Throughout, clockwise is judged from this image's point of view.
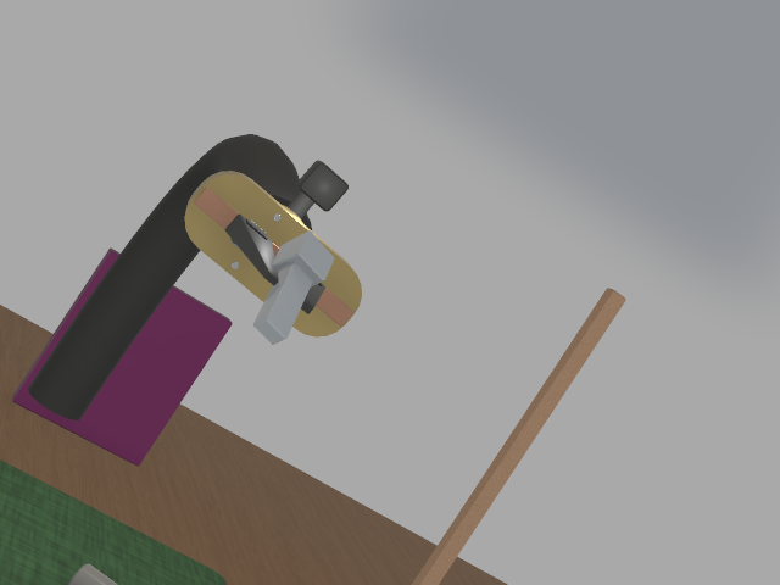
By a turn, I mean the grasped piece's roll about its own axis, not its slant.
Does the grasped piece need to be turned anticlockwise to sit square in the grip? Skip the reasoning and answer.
Yes
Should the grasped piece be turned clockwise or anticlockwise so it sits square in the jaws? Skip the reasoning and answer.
Anticlockwise
